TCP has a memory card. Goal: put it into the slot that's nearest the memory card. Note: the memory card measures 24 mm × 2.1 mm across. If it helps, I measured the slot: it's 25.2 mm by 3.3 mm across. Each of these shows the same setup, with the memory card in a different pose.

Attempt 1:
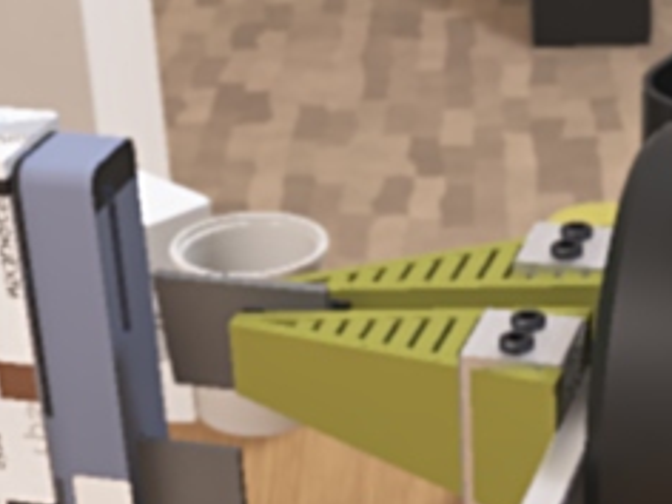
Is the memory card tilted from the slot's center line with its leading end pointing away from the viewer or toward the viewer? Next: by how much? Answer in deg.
0°

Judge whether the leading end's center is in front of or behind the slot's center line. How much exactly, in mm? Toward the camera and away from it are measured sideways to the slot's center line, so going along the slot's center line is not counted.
behind, 12 mm
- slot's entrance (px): (119, 269)
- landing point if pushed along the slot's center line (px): (141, 325)
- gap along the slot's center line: 4 mm

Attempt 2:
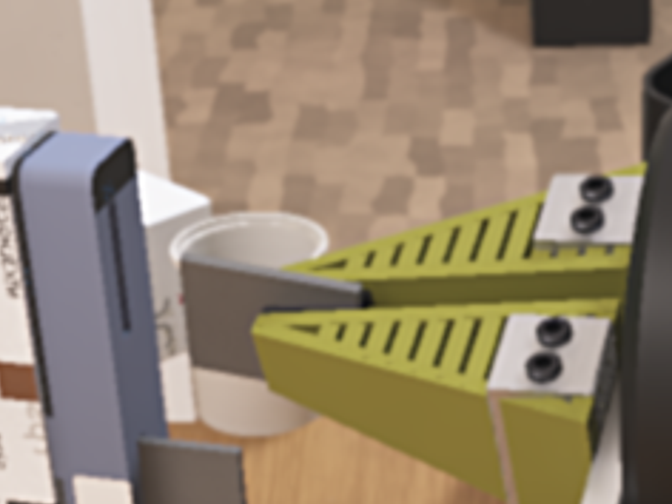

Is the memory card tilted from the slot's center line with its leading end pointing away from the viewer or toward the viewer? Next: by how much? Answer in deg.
toward, 3°

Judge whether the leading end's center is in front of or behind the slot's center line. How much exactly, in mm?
behind, 3 mm
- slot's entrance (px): (119, 269)
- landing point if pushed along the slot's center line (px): (124, 304)
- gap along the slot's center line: 12 mm

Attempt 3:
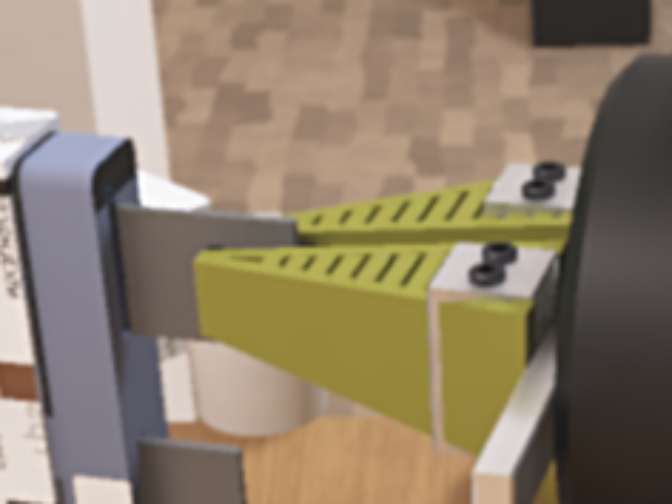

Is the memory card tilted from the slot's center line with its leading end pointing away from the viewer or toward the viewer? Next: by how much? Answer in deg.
0°

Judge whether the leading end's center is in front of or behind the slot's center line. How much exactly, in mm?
0 mm
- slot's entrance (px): (119, 269)
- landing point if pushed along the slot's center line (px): (119, 269)
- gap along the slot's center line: 1 mm

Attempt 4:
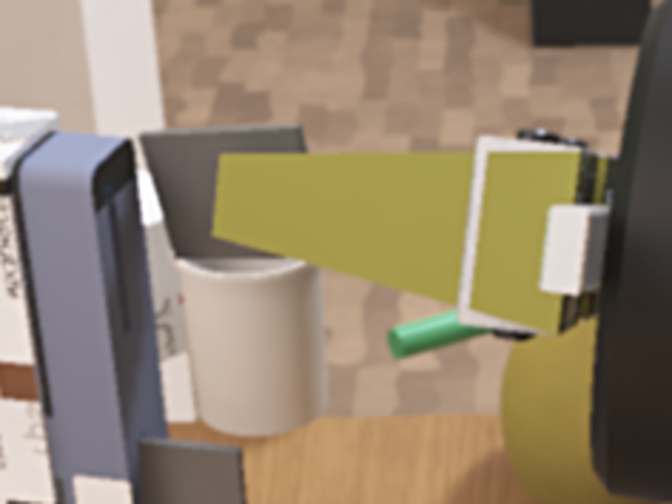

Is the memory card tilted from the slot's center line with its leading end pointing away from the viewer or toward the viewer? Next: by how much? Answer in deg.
away, 12°

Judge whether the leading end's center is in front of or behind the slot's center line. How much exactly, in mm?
behind, 9 mm
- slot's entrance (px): (119, 269)
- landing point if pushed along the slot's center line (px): (146, 195)
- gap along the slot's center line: 2 mm

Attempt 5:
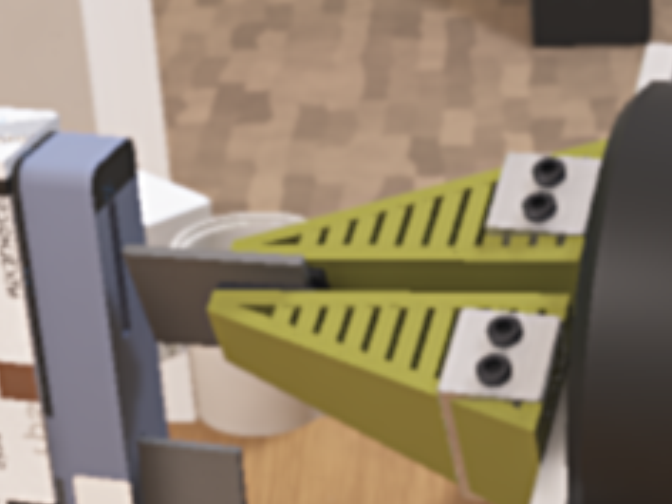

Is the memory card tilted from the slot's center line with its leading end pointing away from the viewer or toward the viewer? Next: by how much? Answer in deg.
toward, 2°

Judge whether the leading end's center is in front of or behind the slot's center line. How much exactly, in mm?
behind, 5 mm
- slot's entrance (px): (119, 269)
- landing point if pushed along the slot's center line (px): (128, 293)
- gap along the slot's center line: 2 mm
